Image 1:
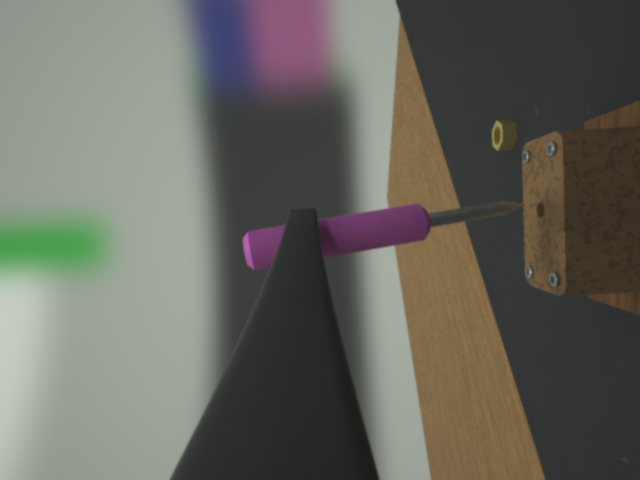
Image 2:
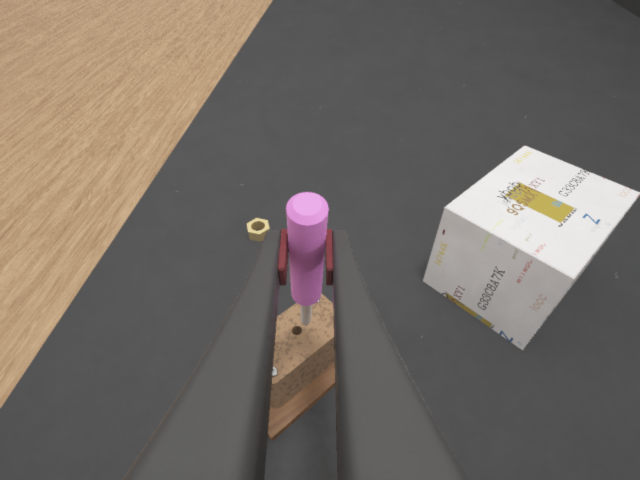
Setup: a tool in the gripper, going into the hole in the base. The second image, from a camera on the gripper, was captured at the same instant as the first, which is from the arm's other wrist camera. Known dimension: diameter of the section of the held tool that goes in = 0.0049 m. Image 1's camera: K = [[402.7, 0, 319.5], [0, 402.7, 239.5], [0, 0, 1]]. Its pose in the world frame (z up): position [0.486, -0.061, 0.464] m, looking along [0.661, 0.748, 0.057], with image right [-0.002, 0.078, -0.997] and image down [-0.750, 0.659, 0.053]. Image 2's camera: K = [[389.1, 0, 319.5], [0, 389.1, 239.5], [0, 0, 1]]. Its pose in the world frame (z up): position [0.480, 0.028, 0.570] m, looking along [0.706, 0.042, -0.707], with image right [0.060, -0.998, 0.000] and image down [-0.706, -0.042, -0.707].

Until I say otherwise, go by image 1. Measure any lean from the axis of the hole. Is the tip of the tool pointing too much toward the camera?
No

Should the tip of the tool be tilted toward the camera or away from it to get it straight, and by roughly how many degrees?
Toward the camera, 10°

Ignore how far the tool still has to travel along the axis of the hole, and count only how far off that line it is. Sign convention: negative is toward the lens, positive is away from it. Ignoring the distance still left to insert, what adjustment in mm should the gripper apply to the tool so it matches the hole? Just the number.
5
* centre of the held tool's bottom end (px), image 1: (523, 204)
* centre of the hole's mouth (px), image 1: (540, 210)
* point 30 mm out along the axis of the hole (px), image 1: (455, 214)
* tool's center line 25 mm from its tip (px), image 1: (455, 216)
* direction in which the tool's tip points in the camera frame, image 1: [0.98, -0.17, 0.11]
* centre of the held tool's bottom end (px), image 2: (306, 325)
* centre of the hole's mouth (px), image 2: (296, 330)
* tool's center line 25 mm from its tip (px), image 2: (306, 304)
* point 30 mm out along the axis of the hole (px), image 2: (294, 295)
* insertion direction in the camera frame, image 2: [0.00, 0.71, 0.71]
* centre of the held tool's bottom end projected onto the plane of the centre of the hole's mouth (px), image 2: (306, 334)
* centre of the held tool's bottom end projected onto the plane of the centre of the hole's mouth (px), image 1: (547, 203)
